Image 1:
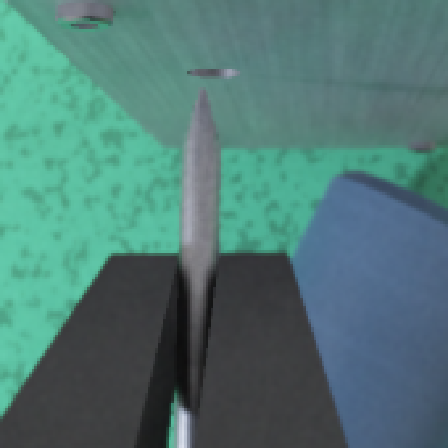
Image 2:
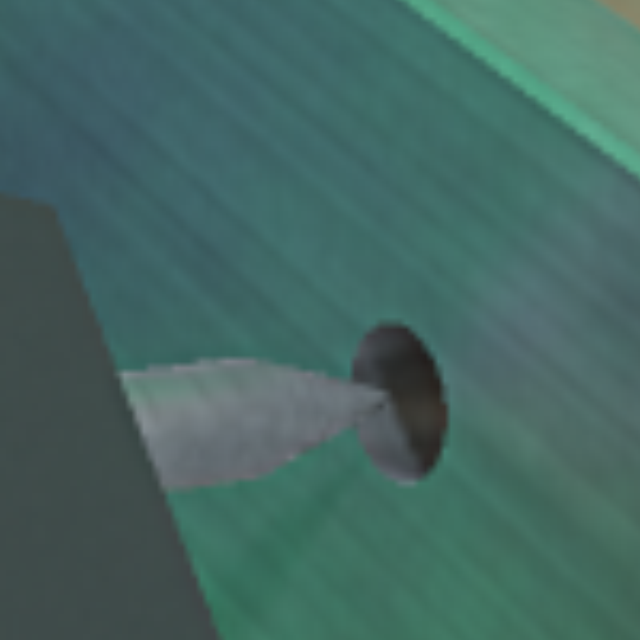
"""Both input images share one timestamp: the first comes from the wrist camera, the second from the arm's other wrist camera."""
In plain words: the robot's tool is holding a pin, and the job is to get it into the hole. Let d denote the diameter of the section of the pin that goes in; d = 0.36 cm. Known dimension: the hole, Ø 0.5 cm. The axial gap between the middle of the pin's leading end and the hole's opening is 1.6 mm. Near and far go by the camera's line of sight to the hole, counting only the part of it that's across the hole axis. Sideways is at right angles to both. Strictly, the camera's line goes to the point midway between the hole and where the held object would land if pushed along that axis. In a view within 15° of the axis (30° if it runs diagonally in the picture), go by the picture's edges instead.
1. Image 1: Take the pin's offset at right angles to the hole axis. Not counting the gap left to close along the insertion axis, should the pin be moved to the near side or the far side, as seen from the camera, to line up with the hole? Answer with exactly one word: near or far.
far

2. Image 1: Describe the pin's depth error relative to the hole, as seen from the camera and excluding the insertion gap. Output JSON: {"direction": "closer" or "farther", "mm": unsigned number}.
{"direction": "closer", "mm": 1}

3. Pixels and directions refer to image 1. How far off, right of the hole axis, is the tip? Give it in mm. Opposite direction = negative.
-1

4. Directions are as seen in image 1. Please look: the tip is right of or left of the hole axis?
Left

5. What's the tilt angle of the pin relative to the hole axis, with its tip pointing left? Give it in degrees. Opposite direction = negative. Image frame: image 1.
0

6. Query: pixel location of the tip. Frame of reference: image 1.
(202, 88)

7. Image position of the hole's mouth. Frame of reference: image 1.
(214, 73)

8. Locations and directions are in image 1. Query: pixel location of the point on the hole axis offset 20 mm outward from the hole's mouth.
(209, 302)

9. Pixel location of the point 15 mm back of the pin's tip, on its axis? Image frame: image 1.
(198, 260)

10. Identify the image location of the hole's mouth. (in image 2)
(397, 402)

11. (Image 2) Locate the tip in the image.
(383, 397)

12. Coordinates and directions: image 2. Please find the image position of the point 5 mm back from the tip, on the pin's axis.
(257, 416)

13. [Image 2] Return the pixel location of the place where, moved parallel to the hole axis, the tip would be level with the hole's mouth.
(421, 392)

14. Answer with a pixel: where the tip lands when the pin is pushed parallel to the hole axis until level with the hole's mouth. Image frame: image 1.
(203, 71)
